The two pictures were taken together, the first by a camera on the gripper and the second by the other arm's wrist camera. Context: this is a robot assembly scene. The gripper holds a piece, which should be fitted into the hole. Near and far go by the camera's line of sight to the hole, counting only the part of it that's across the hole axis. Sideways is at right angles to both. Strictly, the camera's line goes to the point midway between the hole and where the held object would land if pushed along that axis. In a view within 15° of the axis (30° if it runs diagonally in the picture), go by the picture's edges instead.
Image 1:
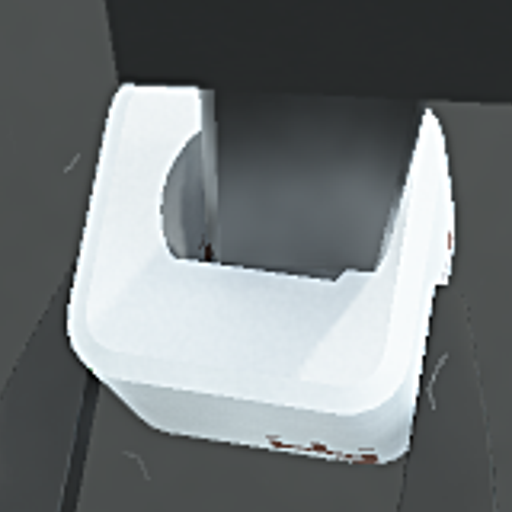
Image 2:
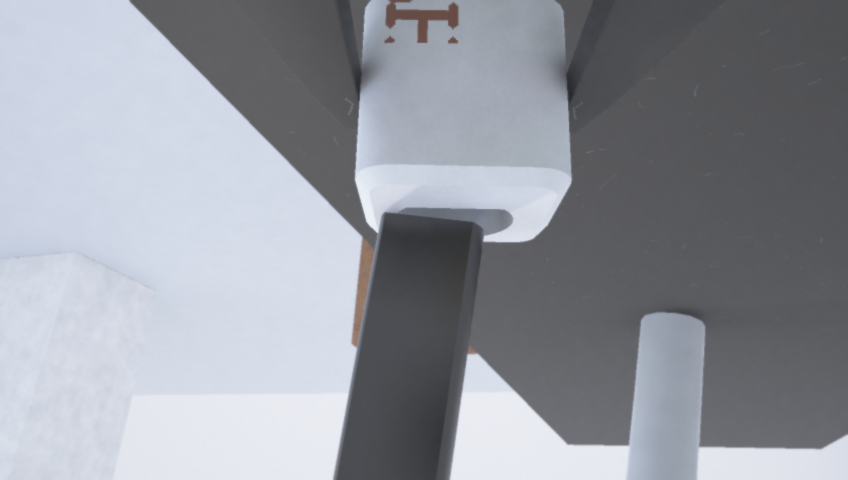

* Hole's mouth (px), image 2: (453, 220)
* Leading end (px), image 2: (432, 226)
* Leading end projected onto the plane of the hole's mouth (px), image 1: (301, 219)
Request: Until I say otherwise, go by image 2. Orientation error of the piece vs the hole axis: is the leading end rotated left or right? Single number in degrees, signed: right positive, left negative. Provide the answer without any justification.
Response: +8
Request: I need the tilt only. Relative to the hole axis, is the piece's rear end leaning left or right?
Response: Left
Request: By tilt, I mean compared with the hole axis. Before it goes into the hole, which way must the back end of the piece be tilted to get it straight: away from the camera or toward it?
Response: The back end must be tilted 2° toward the camera.
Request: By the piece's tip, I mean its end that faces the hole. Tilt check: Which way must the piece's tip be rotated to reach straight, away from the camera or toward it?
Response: The tip must be rotated 2° away from the camera.
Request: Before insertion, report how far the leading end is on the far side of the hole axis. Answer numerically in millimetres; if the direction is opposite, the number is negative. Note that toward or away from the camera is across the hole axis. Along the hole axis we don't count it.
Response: -1
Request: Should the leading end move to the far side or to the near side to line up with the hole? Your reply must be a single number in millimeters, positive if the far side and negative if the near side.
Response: +1
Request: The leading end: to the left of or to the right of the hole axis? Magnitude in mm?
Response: 4 mm left
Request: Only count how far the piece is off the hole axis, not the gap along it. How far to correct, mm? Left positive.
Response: -4 mm
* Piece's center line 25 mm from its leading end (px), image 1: (307, 140)
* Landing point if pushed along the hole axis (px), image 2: (432, 218)
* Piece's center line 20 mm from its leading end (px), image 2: (415, 332)
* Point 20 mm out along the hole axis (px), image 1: (239, 148)
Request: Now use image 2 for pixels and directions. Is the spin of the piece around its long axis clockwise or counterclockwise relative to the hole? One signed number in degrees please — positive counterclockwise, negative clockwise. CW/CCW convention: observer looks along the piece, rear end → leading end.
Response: +7
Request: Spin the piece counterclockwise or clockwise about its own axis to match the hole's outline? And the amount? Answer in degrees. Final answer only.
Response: 7 deg clockwise
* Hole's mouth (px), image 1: (265, 205)
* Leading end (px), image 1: (299, 216)
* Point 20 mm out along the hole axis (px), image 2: (452, 326)
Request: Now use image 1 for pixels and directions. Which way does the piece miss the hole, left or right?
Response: right
